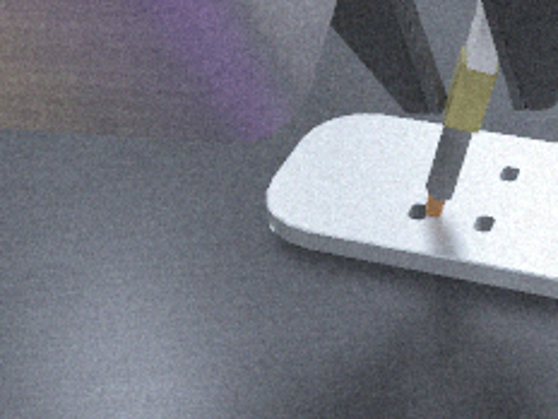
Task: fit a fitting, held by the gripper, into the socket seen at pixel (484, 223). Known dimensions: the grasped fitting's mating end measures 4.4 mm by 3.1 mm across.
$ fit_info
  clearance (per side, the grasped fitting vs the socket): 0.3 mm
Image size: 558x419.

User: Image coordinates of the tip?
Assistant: (433, 210)

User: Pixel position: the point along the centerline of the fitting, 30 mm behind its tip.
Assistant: (476, 70)

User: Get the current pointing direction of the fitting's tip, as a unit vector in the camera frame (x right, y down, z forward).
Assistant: [-0.26, 0.74, 0.63]

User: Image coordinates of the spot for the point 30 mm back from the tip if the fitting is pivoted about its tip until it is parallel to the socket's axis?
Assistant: (426, 71)

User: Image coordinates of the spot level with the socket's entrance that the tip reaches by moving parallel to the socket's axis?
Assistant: (433, 213)

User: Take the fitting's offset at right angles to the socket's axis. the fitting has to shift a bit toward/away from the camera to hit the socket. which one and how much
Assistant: toward, 3.5 mm

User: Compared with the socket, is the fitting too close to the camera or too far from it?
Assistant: Too far

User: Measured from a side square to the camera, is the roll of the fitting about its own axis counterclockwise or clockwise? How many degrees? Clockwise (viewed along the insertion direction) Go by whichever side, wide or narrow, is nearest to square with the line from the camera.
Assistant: Hard to tell from this view: somewhere between 4.0° clockwise and 36.0° counterclockwise. A closer look or another angle would help.

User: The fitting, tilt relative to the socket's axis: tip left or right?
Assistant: left

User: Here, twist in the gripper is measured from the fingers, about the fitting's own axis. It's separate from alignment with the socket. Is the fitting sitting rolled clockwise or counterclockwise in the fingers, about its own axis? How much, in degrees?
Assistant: Hard to tell from this view: probably between 11.0° clockwise and 29.0° counterclockwise. I'd look again from closer, or from another side.

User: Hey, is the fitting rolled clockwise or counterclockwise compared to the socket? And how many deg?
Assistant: Unclear from this view: probably between 7.0° counterclockwise and 46.0° counterclockwise. I'd look again from closer, or from another side.

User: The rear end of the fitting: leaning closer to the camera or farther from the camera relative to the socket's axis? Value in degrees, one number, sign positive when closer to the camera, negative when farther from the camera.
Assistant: -4.2

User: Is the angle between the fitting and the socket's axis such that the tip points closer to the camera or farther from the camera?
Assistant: closer
